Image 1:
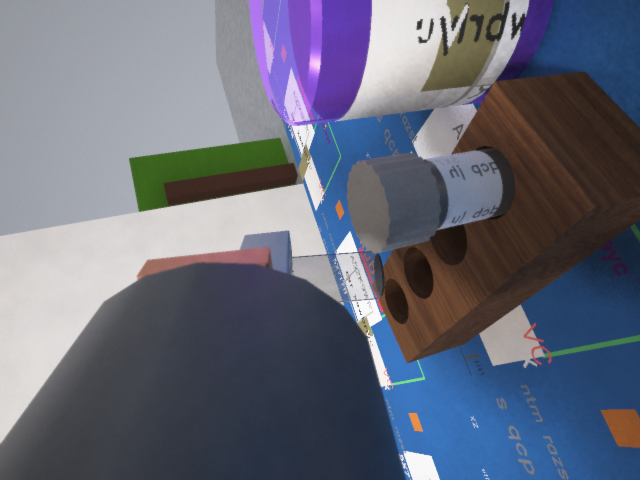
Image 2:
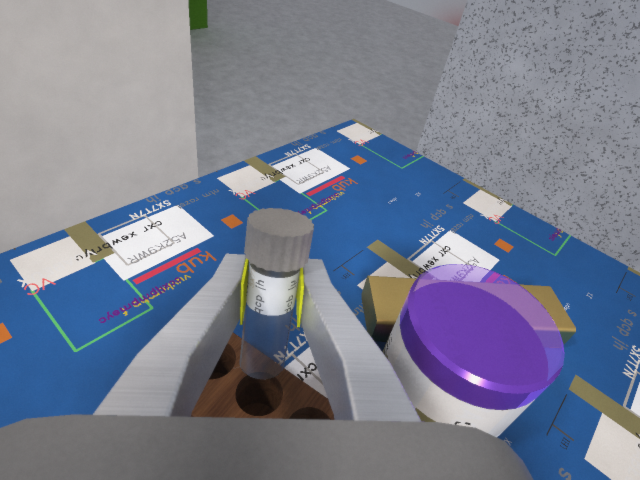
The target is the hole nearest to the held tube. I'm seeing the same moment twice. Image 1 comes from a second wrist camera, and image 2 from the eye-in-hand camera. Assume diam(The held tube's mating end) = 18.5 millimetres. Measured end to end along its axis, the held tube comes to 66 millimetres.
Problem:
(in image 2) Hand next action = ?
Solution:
Swing the held tube's tail end 15 deg toward the viewer, pivoting on its tip. Move the held tube 0.006 m toward the viewer. Then guide it straight in.
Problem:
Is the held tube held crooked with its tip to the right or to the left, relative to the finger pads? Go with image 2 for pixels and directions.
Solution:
Left
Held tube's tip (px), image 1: (379, 274)
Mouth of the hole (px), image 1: (417, 272)
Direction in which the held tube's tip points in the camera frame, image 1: [0.99, -0.07, 0.08]
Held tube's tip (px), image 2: (261, 364)
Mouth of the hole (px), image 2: (259, 393)
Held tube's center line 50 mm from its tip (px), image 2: (275, 260)
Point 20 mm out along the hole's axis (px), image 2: (261, 368)
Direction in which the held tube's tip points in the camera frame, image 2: [-0.16, 0.88, 0.44]
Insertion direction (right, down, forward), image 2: [-0.15, 0.73, 0.66]
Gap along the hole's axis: 0.013 m
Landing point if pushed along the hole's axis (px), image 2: (260, 380)
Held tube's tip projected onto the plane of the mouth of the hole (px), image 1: (409, 266)
